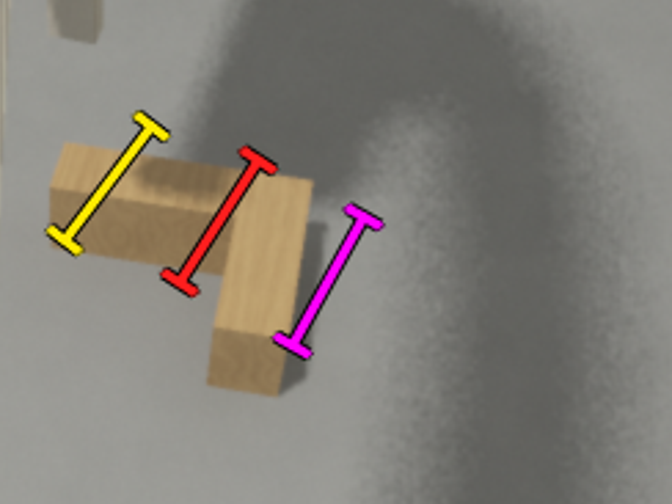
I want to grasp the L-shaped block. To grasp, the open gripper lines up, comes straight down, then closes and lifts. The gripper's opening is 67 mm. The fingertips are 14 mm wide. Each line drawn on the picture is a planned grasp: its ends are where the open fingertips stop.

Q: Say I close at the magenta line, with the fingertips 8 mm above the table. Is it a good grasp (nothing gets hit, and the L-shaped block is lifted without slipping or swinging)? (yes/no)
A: no
